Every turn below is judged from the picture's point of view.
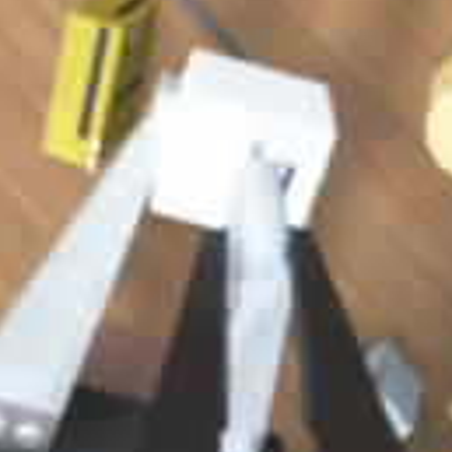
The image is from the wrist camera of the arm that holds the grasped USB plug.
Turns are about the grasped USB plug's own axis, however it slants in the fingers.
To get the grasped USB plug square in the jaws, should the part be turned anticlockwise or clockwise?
anticlockwise
